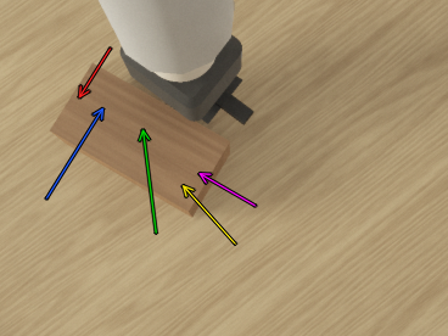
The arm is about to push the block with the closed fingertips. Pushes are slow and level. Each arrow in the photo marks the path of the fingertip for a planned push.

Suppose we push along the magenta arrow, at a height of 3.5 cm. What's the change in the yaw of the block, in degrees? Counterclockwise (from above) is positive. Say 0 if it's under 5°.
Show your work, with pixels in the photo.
The push goes from (255, 205) to (200, 173).
In the photo, it goes mostly left.
The center of mass is at (144, 142).
The push's line passes through the center of mass.
Pushing left, through the center of mass, slides it with almost no turn.
Answer: 0
